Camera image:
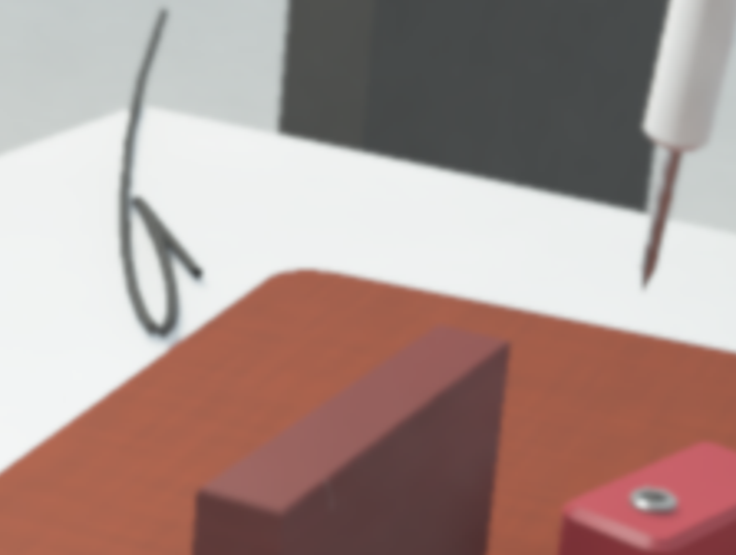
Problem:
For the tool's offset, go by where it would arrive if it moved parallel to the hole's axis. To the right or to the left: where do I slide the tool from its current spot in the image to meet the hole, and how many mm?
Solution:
To the right, 7 mm

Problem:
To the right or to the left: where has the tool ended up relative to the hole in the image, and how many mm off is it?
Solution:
To the left, 7 mm

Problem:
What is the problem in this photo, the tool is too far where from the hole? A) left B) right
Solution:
A

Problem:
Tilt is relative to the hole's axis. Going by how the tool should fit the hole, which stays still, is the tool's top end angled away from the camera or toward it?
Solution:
The top end is angled 8 degrees toward the camera.

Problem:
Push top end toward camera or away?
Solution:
away

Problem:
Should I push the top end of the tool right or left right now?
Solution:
Left

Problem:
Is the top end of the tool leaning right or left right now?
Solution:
Right

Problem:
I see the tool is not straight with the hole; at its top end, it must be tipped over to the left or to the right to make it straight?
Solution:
It must be tipped to the left.
